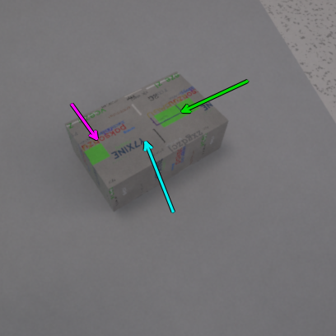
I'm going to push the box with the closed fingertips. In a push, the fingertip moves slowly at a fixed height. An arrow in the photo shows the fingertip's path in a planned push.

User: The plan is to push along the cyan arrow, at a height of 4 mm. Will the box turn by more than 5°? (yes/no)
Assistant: no

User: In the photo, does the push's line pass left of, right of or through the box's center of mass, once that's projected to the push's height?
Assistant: Through it

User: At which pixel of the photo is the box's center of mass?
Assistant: (147, 136)
